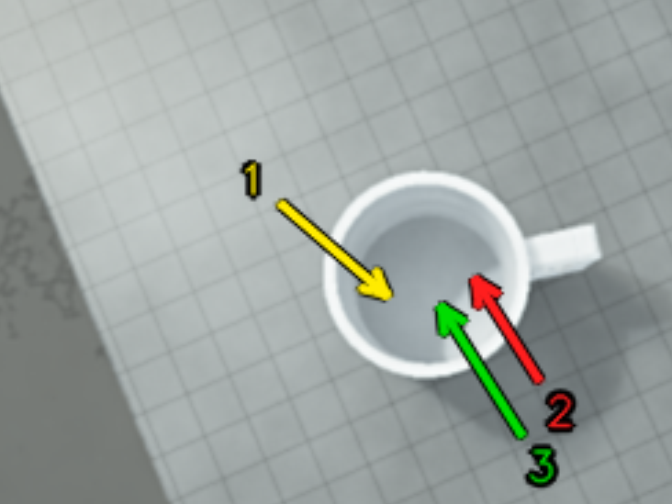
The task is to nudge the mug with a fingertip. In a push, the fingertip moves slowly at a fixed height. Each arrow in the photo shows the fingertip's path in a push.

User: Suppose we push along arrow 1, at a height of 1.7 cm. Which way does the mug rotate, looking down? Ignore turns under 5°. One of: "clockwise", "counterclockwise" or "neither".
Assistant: counterclockwise
